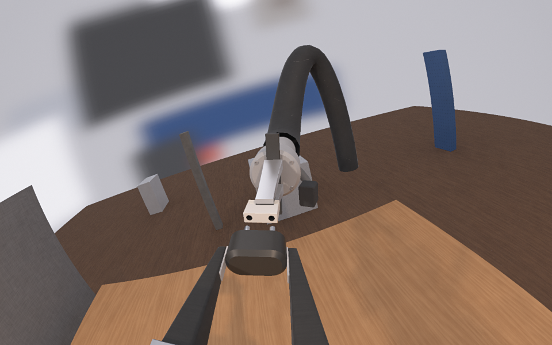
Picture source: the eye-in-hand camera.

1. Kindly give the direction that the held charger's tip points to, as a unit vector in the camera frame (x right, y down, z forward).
[0.00, -0.34, 0.94]

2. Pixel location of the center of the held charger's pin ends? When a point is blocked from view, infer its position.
(260, 227)

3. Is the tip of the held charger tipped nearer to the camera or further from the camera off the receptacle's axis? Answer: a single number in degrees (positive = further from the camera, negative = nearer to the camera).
2

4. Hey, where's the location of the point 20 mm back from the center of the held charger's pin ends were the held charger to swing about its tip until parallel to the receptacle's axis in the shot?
(255, 244)

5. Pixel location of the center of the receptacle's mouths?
(260, 218)

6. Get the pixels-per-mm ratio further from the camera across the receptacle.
1.0

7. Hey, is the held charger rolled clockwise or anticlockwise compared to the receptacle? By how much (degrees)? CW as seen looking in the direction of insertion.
2° clockwise

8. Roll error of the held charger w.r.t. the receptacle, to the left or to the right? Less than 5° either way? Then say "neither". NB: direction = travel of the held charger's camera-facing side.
neither

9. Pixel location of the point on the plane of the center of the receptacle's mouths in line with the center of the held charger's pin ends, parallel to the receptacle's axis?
(263, 214)

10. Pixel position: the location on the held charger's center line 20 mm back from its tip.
(257, 244)

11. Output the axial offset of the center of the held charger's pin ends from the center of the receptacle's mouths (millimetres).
20

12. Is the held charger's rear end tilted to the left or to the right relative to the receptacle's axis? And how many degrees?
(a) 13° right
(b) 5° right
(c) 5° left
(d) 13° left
b

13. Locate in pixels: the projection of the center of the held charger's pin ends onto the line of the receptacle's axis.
(256, 231)

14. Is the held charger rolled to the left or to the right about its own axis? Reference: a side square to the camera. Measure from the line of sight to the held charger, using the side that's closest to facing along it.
Left

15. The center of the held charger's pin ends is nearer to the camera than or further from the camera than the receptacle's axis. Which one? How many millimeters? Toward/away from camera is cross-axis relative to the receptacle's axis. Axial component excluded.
5 mm nearer

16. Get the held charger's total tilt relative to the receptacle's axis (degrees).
5
